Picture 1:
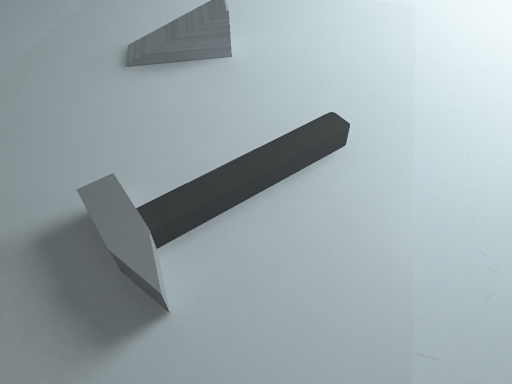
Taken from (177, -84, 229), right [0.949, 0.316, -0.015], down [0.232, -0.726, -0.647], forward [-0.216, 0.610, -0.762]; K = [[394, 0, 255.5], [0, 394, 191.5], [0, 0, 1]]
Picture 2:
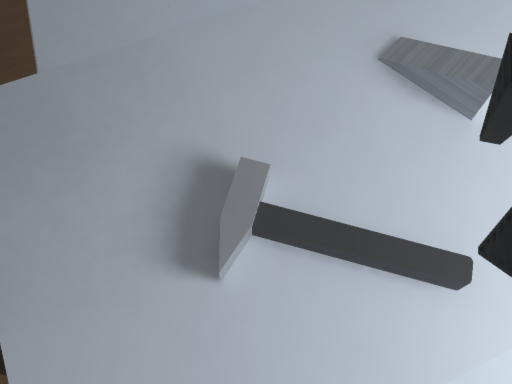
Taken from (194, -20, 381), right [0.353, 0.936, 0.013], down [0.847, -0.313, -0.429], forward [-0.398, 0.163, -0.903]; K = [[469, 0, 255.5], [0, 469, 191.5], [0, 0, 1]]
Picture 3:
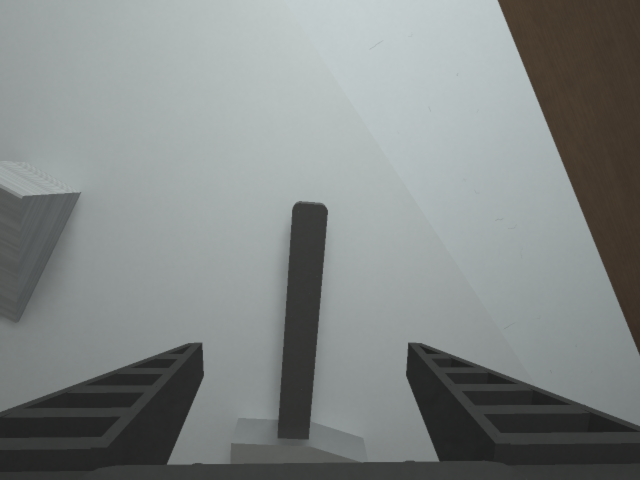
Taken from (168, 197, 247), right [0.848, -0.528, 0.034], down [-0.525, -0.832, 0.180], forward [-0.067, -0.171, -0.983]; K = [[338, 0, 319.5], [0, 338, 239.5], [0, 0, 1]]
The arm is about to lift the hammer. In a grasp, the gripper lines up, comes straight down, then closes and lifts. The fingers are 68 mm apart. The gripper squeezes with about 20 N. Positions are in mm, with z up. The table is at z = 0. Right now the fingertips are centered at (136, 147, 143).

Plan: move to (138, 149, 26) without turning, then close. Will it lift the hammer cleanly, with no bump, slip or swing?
No

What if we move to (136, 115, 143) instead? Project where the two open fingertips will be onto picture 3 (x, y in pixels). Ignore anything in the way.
(258, 429) and (452, 427)
